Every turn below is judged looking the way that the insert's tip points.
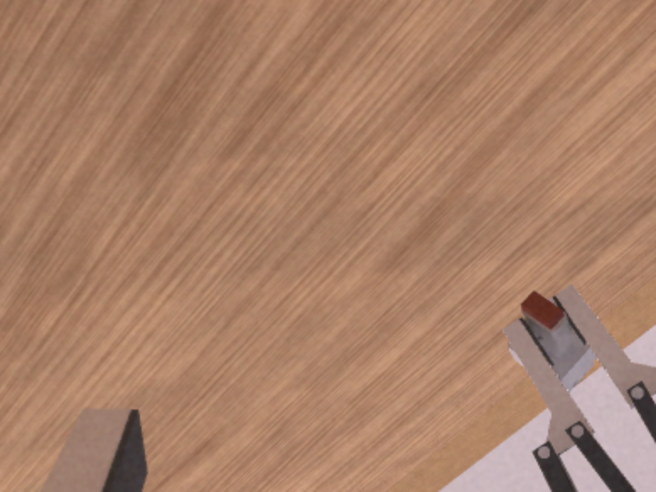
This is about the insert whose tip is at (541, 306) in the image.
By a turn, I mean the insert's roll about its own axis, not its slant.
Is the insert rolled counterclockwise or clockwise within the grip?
Clockwise
